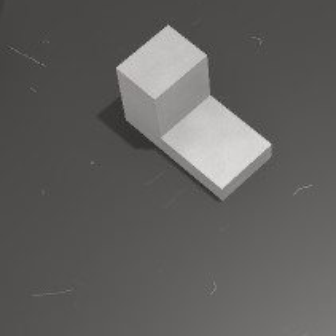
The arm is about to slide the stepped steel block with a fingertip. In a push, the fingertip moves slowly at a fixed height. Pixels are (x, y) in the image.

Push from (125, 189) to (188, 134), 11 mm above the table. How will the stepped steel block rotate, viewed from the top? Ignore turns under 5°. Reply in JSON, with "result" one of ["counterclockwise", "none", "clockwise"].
{"result": "counterclockwise"}
